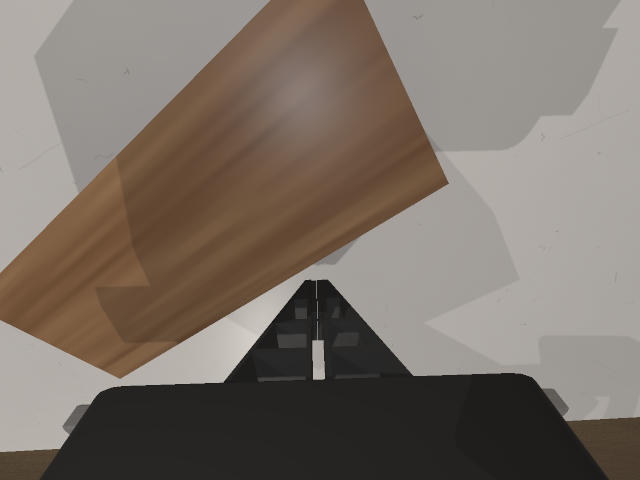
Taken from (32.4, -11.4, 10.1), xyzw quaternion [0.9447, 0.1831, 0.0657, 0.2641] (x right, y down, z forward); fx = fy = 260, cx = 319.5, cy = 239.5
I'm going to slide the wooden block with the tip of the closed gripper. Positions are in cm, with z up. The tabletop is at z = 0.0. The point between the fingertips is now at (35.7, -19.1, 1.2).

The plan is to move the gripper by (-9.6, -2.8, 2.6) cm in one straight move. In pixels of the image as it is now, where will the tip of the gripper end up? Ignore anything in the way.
(29, 329)

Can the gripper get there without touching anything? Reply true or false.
false
